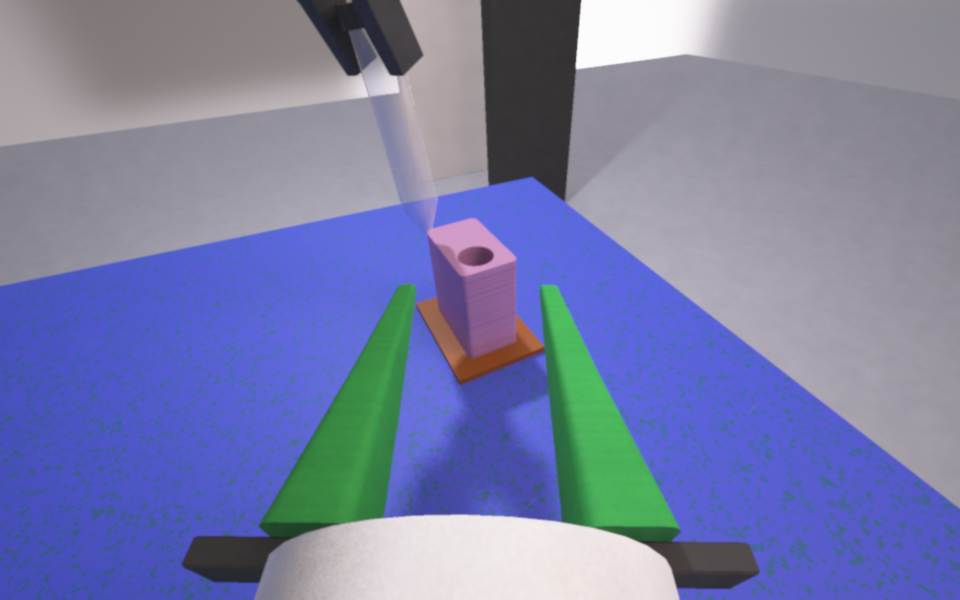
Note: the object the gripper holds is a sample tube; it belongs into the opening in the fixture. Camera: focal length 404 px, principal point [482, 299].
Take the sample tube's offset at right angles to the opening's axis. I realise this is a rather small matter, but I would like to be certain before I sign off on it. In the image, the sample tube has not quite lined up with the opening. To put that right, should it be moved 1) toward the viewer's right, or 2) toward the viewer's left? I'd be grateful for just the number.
1
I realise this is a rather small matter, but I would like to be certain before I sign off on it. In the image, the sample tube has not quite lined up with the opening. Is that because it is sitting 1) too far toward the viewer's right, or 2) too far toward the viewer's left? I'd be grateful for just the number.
2
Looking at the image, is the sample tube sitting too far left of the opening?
Yes
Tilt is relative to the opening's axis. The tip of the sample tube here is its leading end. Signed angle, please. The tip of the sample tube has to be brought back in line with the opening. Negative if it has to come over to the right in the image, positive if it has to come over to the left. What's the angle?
6°
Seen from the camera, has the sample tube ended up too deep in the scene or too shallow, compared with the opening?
Too deep
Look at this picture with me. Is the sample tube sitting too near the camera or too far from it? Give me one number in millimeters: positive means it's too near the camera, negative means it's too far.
-24.8 mm
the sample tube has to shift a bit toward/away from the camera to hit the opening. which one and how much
toward, 24.8 mm
